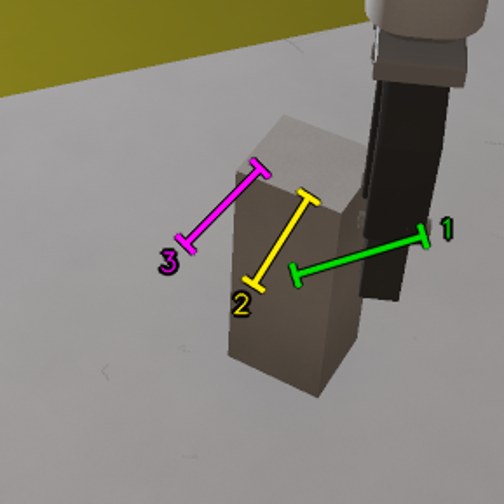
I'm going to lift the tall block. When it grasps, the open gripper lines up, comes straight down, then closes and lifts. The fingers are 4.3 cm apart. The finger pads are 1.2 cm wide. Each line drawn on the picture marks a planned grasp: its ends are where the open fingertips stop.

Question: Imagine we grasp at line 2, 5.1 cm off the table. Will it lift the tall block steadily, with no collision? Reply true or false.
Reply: true
